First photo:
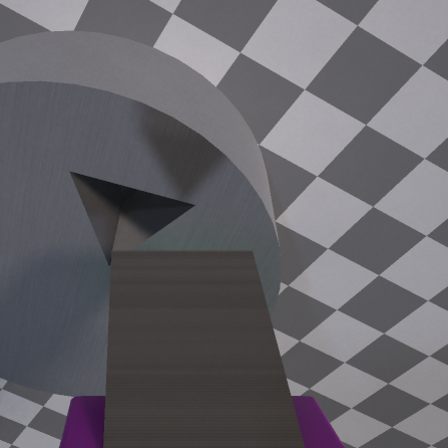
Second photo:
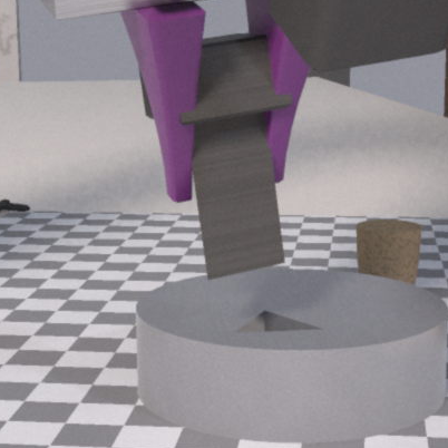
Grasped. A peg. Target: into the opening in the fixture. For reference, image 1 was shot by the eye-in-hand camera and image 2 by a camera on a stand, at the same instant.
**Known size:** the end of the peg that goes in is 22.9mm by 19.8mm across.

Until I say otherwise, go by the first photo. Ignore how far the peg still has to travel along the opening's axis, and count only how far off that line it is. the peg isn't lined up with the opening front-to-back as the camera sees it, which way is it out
forward, toward the camera

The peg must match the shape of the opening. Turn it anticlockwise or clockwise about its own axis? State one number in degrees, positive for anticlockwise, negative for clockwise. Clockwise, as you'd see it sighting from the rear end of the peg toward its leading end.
-13.4

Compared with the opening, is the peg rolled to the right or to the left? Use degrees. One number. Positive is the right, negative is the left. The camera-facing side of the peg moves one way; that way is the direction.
-13.4

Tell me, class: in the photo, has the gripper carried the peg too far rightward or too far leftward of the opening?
It has carried it too far rightward.

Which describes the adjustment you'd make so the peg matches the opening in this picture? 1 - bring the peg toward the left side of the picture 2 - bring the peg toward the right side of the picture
1

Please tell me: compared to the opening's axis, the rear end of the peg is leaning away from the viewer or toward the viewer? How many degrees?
away, 1.4 degrees

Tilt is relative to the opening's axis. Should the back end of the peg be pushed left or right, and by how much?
Left, 7.1°
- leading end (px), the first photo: (179, 278)
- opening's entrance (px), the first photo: (124, 216)
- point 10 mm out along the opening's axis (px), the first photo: (117, 250)
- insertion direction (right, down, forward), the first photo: [0.12, -0.53, 0.84]
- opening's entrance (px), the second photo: (273, 323)
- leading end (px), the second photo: (238, 267)
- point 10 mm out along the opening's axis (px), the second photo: (273, 289)
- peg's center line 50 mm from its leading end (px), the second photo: (213, 87)
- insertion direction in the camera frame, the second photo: [0.01, 0.98, 0.21]
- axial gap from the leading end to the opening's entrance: 18 mm
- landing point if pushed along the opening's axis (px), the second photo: (238, 330)
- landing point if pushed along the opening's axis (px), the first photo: (183, 210)

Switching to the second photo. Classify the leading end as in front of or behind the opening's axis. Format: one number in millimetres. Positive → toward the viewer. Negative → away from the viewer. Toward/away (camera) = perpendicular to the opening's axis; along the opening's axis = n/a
+7

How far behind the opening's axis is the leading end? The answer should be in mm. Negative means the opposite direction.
-7
